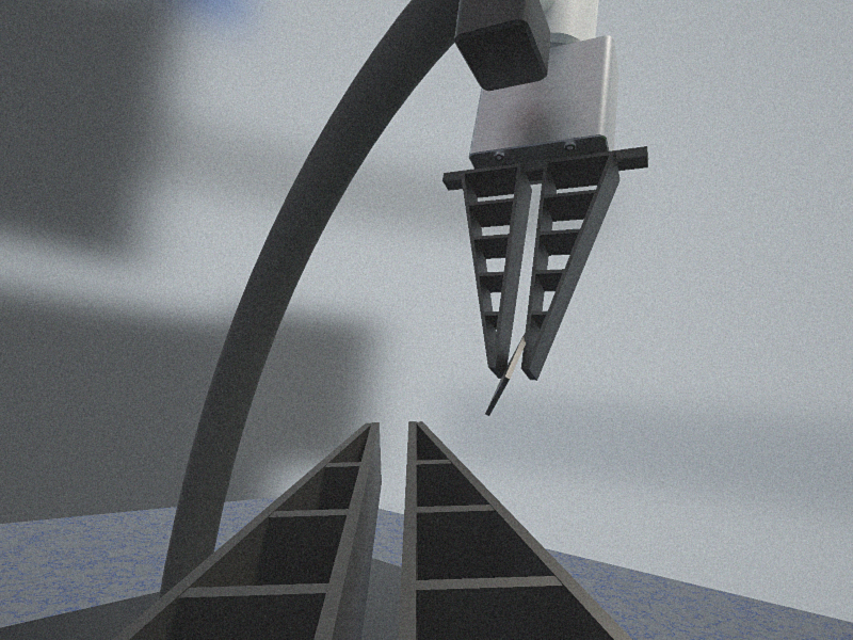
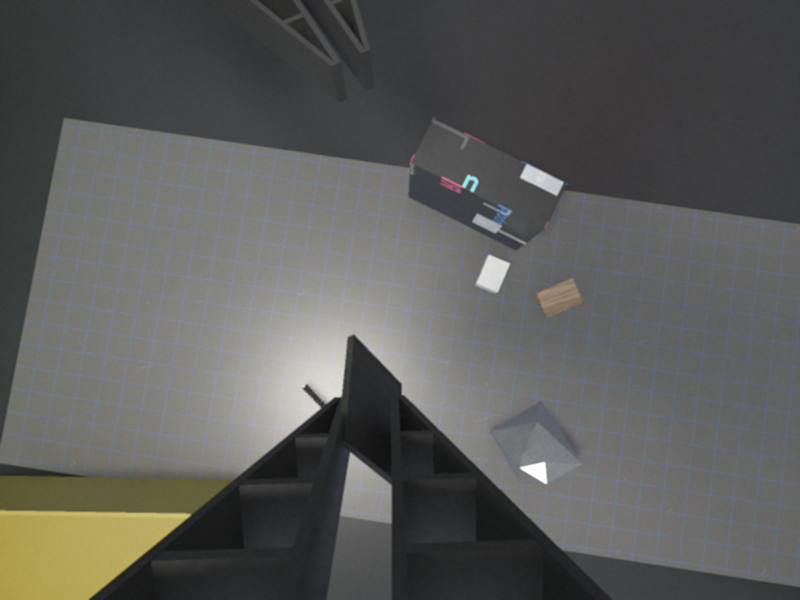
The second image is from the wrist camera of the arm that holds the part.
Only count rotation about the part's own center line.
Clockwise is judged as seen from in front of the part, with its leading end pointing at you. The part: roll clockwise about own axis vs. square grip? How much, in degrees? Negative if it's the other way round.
31.0
